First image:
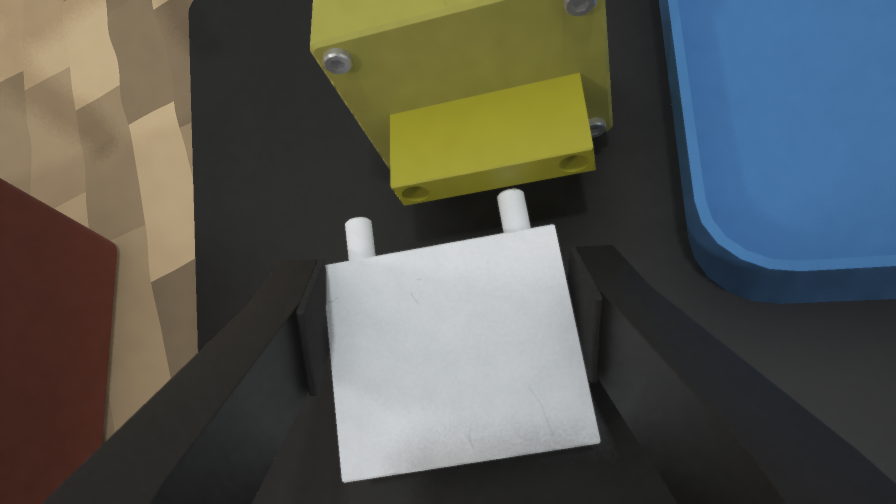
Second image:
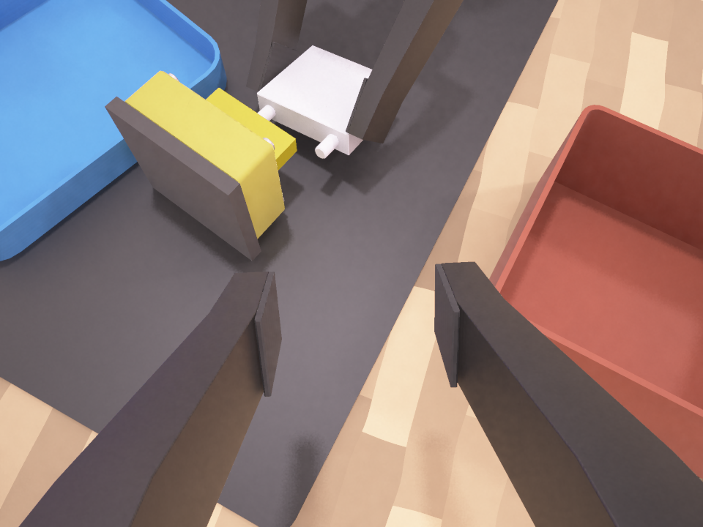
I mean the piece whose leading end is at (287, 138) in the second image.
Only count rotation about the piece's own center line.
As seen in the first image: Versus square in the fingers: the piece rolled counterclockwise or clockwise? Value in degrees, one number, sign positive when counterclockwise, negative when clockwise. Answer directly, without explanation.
6

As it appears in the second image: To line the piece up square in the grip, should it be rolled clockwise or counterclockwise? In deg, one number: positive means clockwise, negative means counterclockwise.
-6

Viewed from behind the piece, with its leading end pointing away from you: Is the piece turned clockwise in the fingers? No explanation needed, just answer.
No

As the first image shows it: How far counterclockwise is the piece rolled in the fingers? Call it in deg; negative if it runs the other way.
6
